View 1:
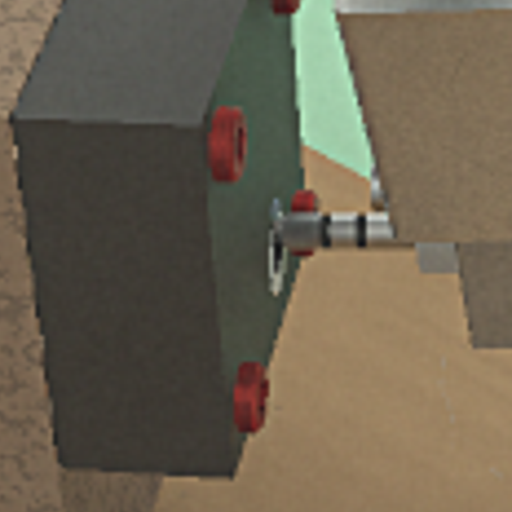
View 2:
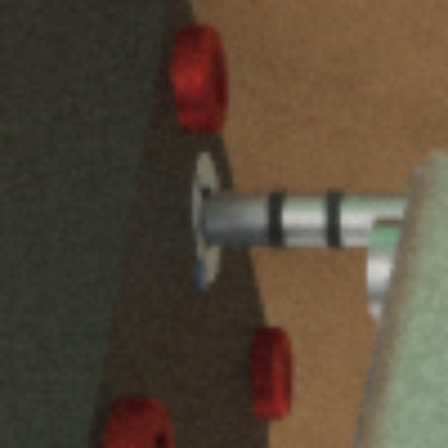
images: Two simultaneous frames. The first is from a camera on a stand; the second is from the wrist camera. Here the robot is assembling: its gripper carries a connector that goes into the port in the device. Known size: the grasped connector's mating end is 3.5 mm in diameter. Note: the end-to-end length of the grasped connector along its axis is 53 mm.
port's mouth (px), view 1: [277, 252]
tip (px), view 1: [281, 232]
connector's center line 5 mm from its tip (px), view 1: [331, 231]
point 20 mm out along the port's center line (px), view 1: [481, 263]
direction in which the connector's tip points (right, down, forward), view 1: [-0.97, 0.00, 0.25]
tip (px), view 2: [204, 219]
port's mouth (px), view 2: [206, 216]
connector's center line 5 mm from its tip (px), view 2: [285, 219]
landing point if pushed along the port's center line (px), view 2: [200, 219]
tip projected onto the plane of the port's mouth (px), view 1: [278, 232]

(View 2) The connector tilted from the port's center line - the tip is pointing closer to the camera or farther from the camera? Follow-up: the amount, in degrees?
farther, 3.0°

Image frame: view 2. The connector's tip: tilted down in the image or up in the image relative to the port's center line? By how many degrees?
up, 2.9°

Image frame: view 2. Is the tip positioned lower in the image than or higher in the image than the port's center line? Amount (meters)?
lower, 0.0002 m

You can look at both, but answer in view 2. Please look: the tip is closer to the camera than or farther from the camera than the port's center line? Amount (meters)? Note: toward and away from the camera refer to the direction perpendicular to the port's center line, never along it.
closer, 0.0020 m

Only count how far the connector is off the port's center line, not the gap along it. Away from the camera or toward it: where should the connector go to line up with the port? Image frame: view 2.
Away from it
